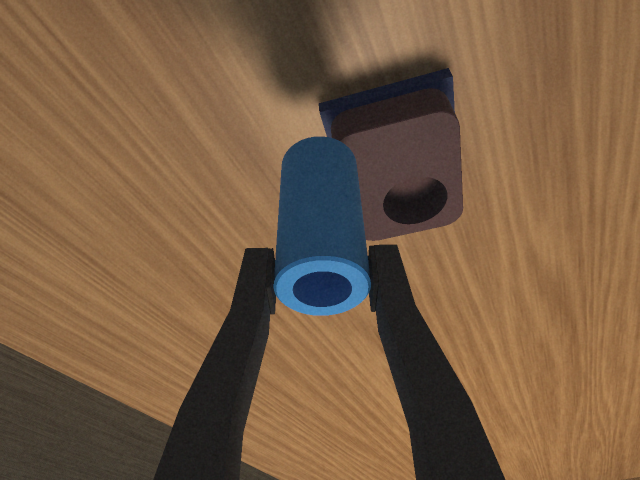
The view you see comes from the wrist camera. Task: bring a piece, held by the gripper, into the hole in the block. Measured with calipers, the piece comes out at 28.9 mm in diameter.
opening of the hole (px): (415, 201)
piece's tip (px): (319, 168)
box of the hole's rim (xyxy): [383, 176, 447, 224]
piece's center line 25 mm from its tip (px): (320, 213)
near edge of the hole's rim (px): (412, 177)
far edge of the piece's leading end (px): (327, 195)
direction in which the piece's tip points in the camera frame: [-0.02, -0.73, 0.68]
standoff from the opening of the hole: 15.5 mm
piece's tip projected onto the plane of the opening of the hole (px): (317, 144)
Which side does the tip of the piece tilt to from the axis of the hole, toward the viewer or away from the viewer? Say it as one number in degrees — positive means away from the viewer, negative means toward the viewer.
1
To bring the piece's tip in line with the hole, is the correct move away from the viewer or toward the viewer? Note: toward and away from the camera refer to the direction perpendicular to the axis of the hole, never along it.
away
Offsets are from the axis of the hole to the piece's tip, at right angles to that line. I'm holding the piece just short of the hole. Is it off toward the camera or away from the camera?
It's off toward the camera.
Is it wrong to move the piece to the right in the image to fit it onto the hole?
No
